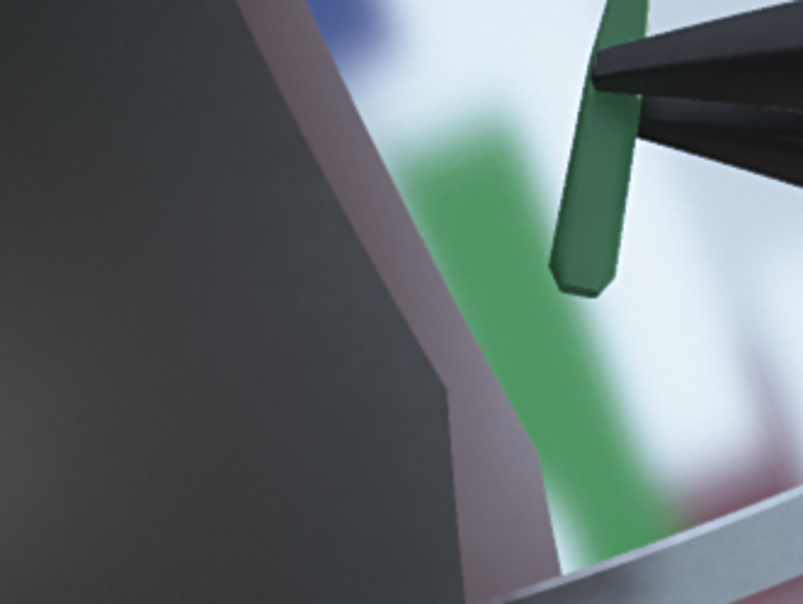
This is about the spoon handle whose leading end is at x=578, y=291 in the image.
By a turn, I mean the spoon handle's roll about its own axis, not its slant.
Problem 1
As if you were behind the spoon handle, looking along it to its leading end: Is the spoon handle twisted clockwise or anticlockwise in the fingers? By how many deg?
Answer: Anticlockwise, 19°
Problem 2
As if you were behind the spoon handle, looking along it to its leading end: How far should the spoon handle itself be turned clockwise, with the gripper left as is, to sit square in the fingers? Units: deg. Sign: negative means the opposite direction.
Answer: +19
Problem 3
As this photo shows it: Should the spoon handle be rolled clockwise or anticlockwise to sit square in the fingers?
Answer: Anticlockwise
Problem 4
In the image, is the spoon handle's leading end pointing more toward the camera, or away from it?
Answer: Toward
